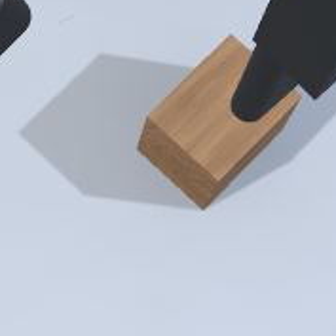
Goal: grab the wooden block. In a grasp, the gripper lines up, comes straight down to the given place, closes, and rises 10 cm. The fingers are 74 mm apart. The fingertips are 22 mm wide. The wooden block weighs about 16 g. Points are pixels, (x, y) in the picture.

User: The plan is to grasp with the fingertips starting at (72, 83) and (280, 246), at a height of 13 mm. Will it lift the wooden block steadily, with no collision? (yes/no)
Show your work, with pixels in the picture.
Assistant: Way in: clear.
The fingers overlap it by 16 mm from their tips.
Width at the pads: 26 mm
Once gripped, the pads press on it head-on.
Weight: about 16 g
Center of mass: (216, 123), 14 mm horizontally from the middle of where it's gripped
The pads can hold that.
Answer: yes
